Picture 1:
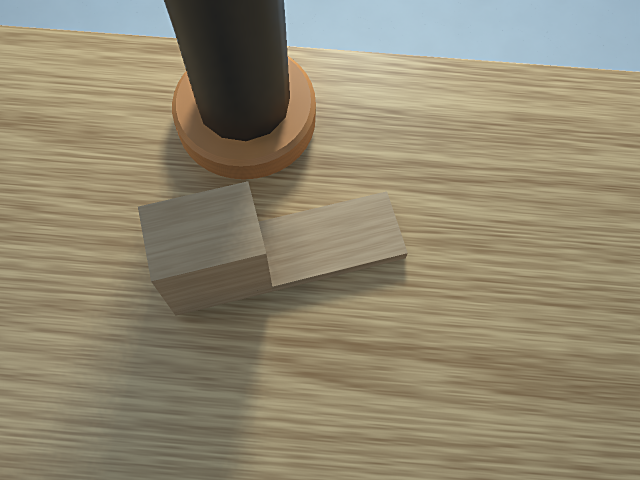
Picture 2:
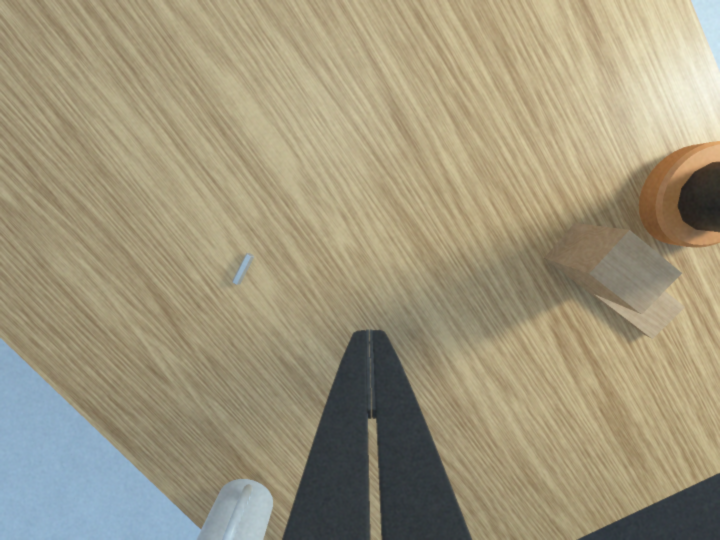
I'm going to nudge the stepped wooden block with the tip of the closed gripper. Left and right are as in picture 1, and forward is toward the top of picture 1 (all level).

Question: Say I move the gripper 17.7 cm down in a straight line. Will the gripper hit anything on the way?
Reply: Yes
